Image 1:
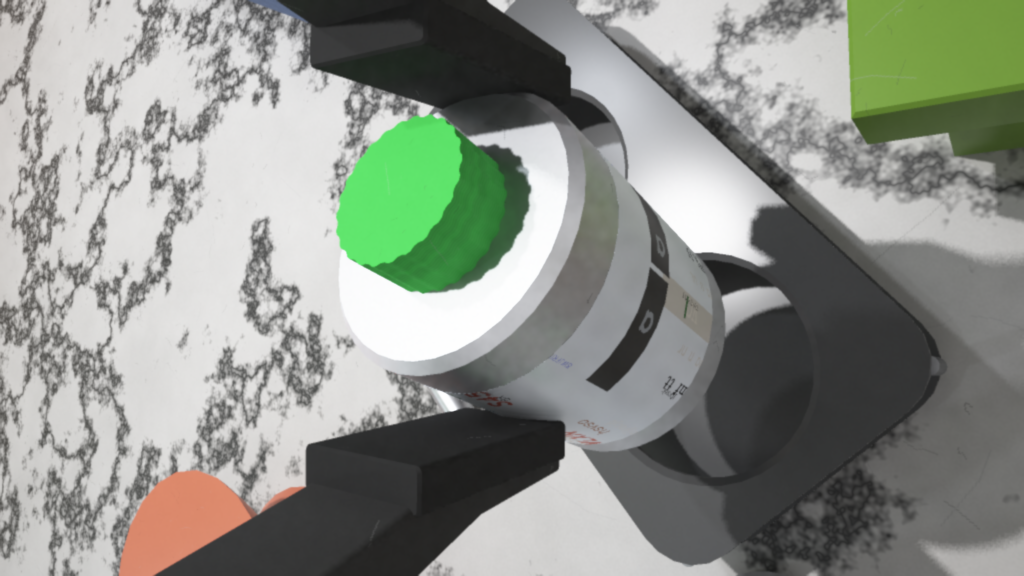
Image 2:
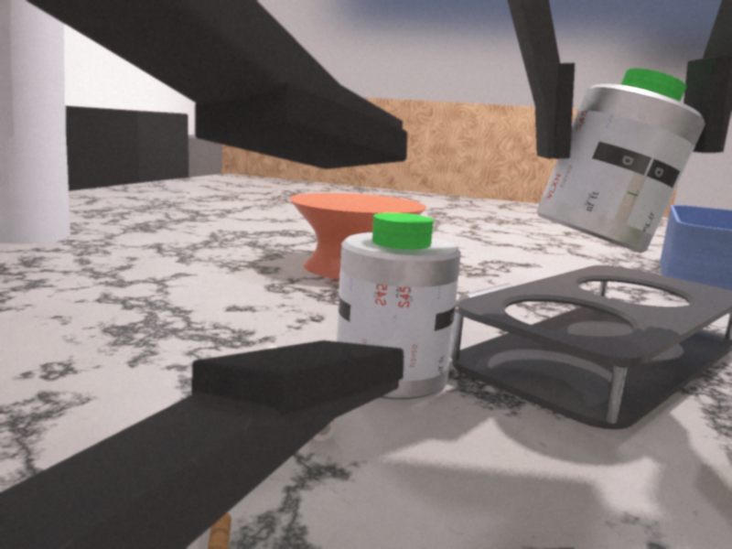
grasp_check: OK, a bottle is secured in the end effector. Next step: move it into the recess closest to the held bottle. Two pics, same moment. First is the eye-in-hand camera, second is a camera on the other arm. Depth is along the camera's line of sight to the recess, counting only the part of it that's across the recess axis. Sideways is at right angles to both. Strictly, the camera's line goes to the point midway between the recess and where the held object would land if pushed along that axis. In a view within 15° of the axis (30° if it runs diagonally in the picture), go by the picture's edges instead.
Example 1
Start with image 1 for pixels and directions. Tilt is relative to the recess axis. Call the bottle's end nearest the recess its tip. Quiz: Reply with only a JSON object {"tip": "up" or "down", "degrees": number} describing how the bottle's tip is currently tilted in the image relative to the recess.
{"tip": "down", "degrees": 16}
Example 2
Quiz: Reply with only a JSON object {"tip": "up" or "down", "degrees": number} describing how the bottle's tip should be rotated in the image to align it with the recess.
{"tip": "up", "degrees": 16}
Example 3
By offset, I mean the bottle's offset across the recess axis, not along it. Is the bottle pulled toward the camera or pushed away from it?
pushed
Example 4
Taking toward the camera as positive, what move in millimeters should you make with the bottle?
6 mm
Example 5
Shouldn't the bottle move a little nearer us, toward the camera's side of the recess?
Yes
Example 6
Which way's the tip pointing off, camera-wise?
Toward the camera.
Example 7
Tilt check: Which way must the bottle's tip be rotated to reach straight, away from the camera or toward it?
The tip must be rotated 3° away from the camera.
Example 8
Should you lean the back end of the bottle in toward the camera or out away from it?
toward
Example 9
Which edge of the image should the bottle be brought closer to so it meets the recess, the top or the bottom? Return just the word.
bottom
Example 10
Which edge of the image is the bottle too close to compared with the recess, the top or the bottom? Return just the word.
top
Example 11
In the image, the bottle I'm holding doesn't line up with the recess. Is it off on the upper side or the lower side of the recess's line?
upper
